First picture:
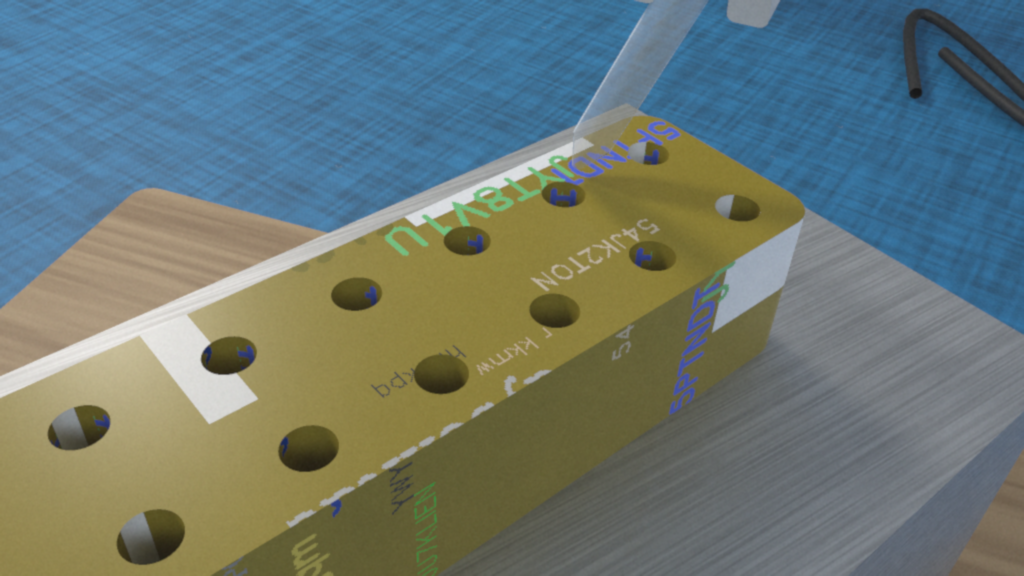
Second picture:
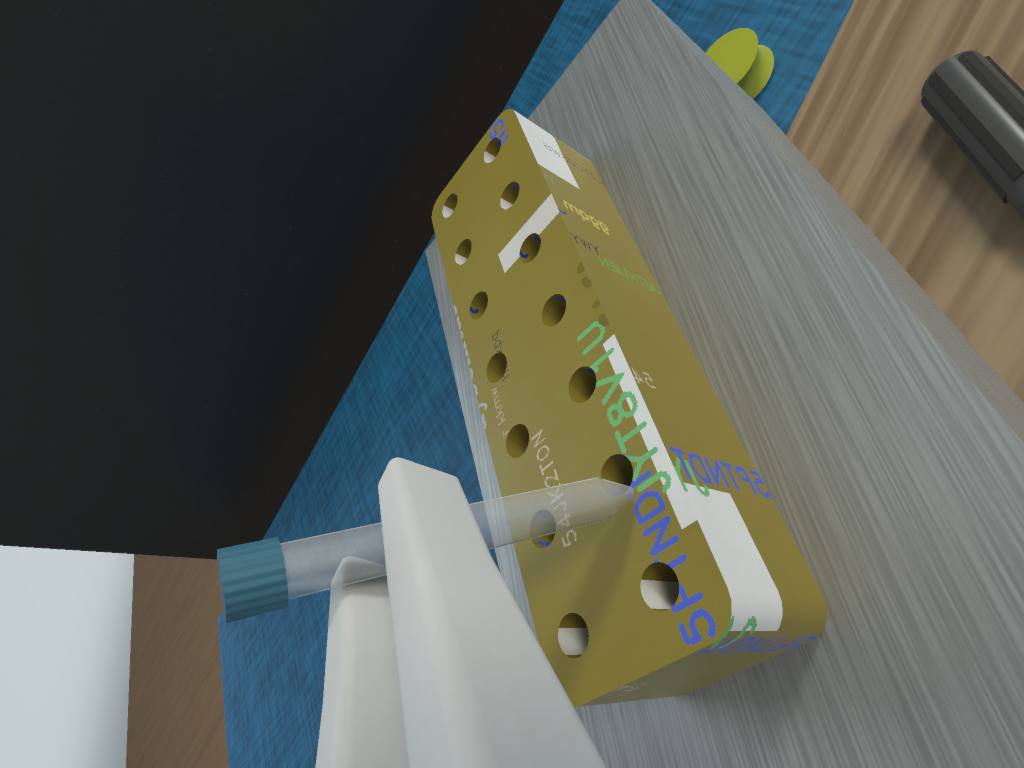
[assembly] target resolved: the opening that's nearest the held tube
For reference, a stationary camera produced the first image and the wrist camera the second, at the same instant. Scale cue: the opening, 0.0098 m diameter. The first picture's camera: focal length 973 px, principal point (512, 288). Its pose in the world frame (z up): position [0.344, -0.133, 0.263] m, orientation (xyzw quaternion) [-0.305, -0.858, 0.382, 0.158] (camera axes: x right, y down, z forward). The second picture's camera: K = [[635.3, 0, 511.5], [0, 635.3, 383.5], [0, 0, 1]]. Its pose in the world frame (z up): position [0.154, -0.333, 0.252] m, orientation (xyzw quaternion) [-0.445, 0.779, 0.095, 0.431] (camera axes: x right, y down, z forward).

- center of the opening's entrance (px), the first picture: (563, 194)
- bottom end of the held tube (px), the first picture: (576, 165)
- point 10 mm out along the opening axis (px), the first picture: (567, 156)
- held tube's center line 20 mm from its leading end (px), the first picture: (616, 101)
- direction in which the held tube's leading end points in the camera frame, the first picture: [-0.37, 0.58, 0.72]
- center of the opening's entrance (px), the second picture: (616, 474)
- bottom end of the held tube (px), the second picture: (630, 491)
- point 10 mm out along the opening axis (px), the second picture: (587, 468)
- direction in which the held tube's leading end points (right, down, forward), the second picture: [0.87, -0.10, 0.47]
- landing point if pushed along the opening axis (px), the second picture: (638, 493)
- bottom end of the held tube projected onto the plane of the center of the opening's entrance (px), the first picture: (575, 175)
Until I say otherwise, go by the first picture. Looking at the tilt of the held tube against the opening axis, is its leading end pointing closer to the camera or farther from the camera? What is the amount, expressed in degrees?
8° farther
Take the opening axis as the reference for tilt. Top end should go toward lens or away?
away
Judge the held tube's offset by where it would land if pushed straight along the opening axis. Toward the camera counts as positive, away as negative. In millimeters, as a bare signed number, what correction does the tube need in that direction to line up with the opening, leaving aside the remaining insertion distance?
7.6
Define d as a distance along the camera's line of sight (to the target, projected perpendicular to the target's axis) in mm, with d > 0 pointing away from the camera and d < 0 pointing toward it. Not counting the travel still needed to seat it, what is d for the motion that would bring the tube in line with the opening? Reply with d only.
-7.6
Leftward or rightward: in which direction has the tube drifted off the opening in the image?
Rightward
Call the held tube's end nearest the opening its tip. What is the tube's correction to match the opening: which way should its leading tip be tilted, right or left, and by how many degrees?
Right, 21 degrees
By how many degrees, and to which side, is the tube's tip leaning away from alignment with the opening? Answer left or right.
21 degrees, left
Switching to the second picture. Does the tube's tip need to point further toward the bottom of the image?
Yes
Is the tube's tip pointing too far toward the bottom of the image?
No
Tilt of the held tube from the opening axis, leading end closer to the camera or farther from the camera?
closer
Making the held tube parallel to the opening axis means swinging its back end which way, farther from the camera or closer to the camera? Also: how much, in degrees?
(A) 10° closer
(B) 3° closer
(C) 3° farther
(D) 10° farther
A
